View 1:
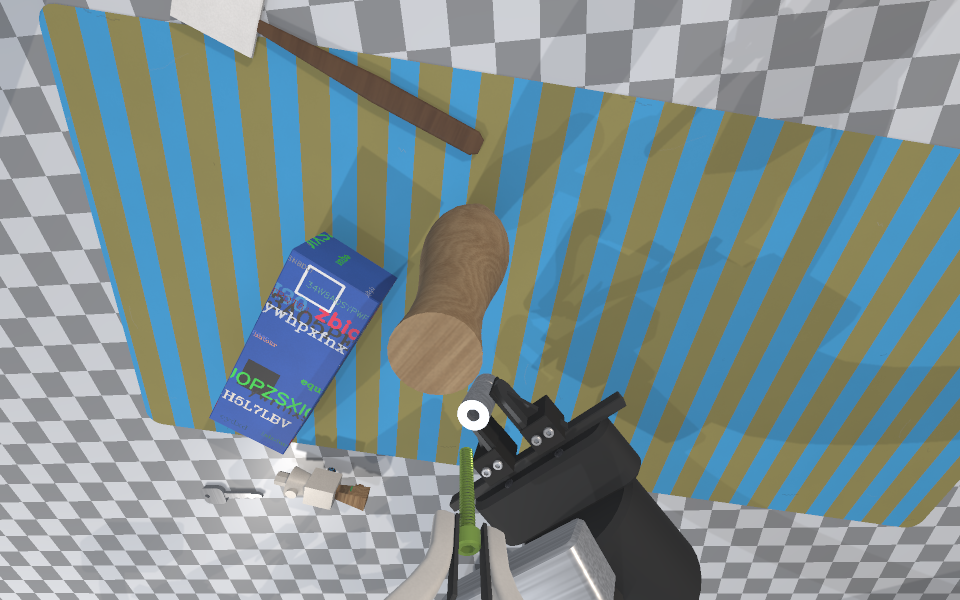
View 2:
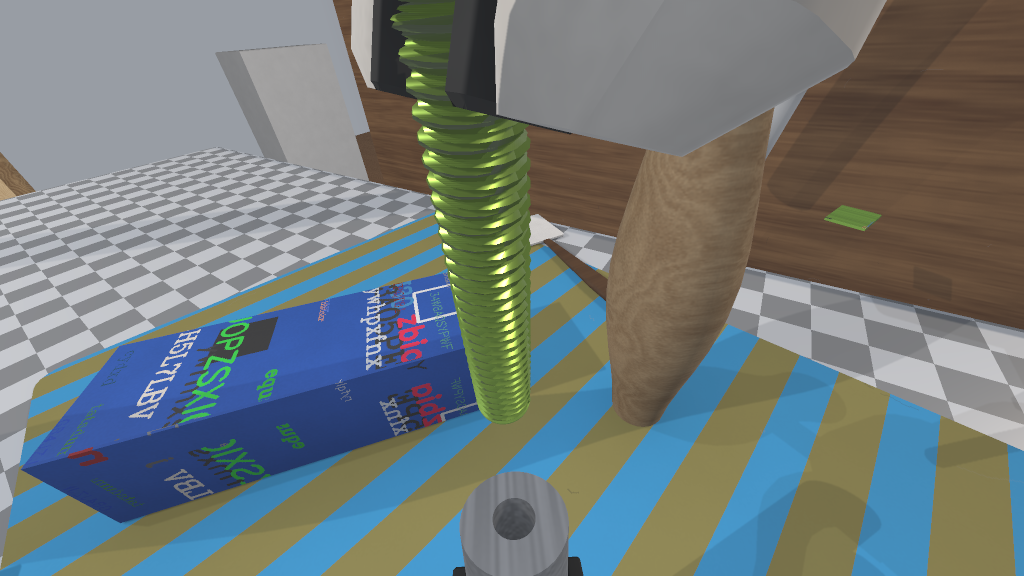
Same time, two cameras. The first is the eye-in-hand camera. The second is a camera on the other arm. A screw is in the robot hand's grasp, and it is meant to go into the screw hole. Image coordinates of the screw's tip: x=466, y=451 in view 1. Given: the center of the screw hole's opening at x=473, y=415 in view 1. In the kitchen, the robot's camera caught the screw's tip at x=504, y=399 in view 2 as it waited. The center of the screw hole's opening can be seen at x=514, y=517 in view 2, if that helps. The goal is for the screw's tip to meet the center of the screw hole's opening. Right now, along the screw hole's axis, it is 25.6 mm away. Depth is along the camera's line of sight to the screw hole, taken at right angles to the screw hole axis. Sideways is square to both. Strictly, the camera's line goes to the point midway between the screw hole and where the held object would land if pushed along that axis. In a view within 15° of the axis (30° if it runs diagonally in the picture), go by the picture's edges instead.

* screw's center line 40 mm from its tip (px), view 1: x=467, y=546
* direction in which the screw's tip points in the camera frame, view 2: [0.04, 0.70, 0.71]

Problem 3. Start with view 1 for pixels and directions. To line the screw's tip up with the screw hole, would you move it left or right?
left

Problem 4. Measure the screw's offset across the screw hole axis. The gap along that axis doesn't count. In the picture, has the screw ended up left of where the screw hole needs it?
No

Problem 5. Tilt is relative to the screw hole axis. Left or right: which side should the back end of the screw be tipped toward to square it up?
Left

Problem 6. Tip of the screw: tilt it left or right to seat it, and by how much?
Right by 20°
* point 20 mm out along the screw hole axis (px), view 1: x=463, y=436

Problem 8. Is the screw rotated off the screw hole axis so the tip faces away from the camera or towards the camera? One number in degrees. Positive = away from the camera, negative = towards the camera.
-12

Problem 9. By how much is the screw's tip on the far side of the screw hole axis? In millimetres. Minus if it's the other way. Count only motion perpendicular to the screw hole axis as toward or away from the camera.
2.4

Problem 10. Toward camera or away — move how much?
2.4 mm toward the camera.
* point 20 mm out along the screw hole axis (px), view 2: x=507, y=411
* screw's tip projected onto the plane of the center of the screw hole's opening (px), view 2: x=514, y=550
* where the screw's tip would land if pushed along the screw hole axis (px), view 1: x=478, y=422
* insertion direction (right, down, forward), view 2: [0.05, 0.93, 0.37]
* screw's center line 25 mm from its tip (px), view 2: x=481, y=201
